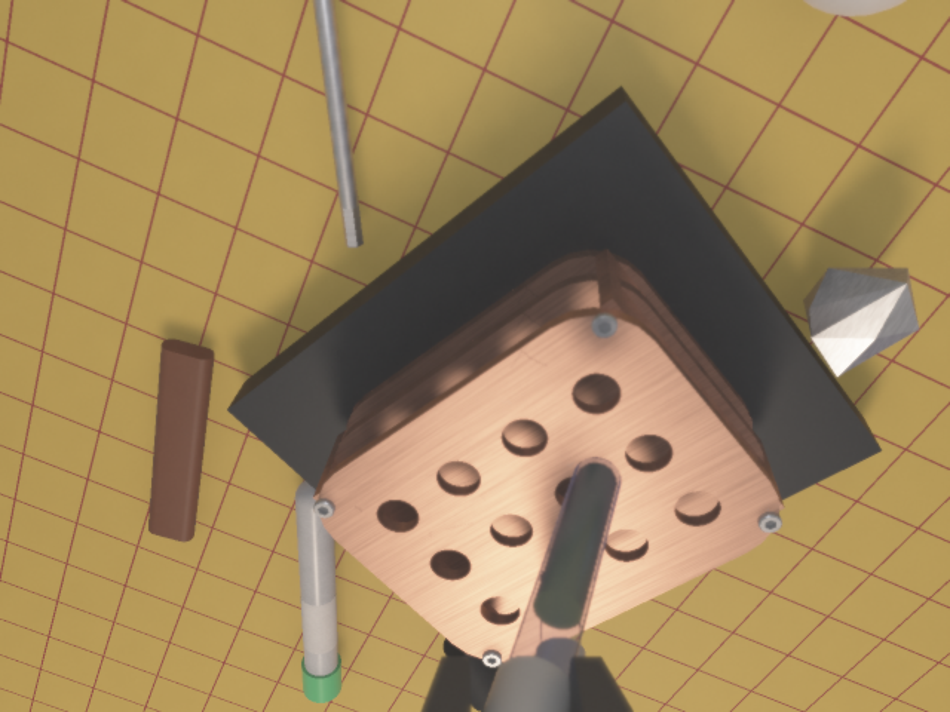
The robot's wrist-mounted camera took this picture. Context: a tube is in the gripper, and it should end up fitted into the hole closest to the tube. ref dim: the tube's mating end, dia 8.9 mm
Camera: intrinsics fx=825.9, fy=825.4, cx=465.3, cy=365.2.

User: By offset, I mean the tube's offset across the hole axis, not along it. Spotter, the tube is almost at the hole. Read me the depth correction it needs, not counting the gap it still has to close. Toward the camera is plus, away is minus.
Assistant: +5.4 mm

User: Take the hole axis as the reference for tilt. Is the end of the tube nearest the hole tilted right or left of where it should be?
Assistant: right

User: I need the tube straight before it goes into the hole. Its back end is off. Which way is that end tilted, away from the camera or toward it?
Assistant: Toward the camera.

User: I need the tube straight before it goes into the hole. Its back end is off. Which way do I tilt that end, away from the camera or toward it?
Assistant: Away from the camera.

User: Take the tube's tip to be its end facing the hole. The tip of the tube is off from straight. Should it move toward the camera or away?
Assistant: toward
